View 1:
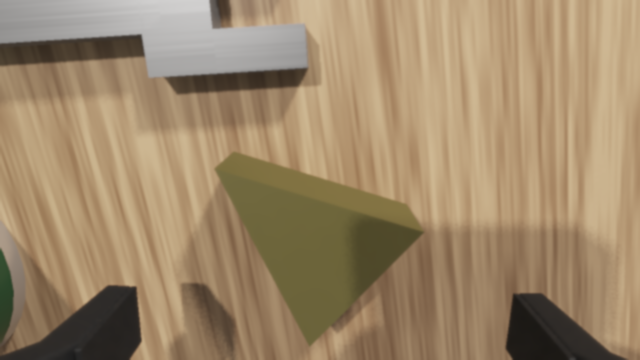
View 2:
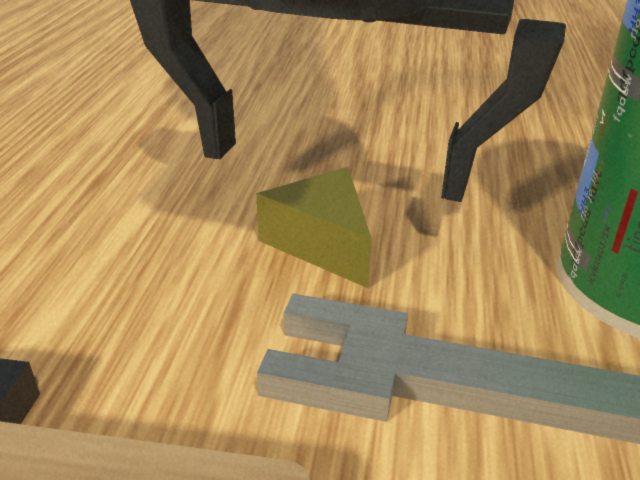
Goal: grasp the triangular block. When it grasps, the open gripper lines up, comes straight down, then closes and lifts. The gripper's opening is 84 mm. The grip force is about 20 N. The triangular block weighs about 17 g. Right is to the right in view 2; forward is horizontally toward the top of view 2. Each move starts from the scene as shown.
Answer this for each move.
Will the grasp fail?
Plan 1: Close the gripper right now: Yes.
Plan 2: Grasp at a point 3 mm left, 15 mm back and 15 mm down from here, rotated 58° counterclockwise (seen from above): No.
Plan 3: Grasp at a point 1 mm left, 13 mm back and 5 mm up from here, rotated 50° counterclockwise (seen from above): Yes.
